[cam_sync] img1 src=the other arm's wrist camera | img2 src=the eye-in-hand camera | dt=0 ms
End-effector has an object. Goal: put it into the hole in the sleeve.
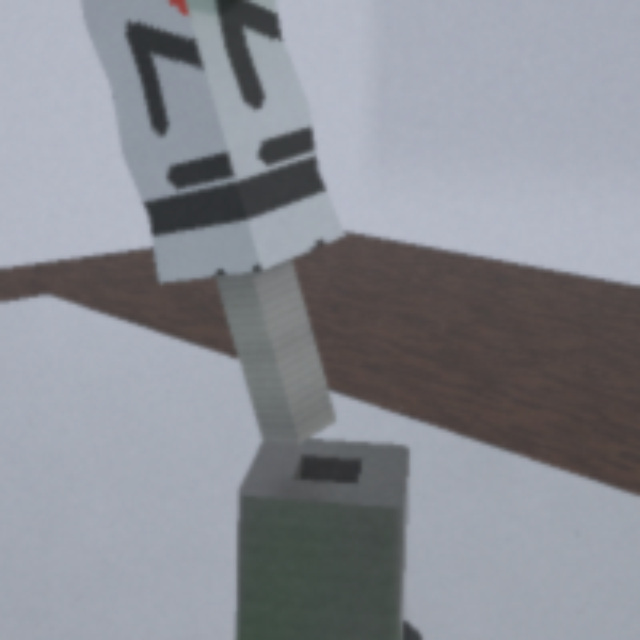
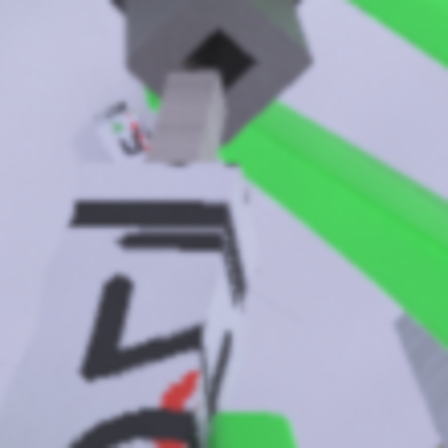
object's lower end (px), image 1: (300, 432)
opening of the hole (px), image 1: (328, 468)
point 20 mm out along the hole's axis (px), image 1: (336, 184)
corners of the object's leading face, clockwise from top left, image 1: (262, 442), (300, 420), (337, 421), (300, 444)
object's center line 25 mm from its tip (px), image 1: (202, 88)
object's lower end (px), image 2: (197, 91)
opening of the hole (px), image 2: (218, 63)
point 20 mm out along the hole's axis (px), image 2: (241, 202)
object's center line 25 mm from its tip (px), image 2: (134, 353)
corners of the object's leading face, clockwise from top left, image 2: (169, 71), (217, 70), (226, 110), (177, 111)
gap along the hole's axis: 0.23 cm
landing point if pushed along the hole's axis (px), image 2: (195, 77)
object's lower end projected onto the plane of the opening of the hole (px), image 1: (299, 464)
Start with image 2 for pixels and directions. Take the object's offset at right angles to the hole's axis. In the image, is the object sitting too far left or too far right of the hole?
Left
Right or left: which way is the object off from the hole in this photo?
It's off to the left.
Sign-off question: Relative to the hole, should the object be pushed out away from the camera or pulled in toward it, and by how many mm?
In toward the camera, 1.0 mm
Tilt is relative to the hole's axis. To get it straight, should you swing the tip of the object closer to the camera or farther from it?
farther
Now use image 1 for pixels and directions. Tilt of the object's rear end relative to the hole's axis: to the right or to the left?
left
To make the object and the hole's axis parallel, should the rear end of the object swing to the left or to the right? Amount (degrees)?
right, 17 degrees
